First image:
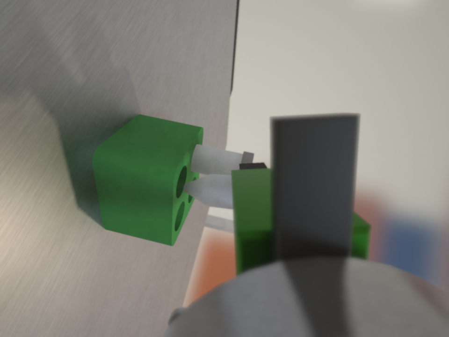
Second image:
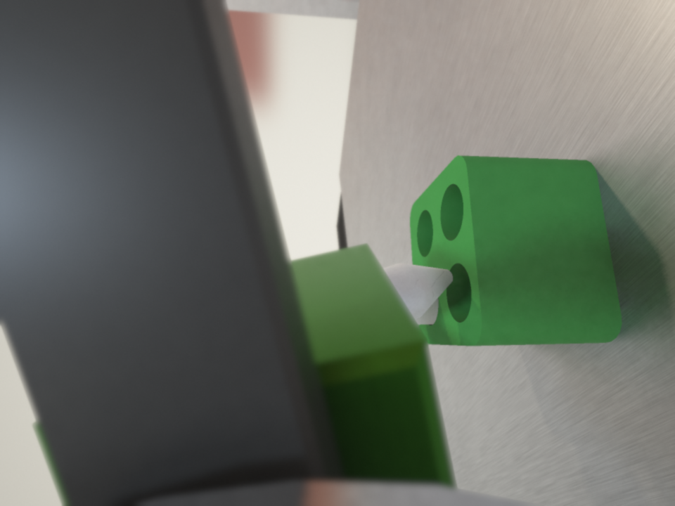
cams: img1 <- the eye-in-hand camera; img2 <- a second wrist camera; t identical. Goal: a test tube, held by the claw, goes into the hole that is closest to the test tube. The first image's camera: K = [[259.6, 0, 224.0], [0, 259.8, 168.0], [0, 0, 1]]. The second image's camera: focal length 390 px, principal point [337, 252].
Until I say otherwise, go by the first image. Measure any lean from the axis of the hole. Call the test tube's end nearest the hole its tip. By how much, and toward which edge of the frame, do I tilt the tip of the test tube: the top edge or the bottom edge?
7° toward the top edge
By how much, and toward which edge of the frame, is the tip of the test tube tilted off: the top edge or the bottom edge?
7° toward the bottom edge
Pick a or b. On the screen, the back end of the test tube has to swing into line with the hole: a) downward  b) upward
a
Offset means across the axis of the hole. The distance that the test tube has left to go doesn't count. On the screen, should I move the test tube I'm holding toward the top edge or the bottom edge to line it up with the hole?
top
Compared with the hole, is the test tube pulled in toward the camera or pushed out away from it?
Pushed out
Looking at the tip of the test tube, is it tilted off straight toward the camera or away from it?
Away
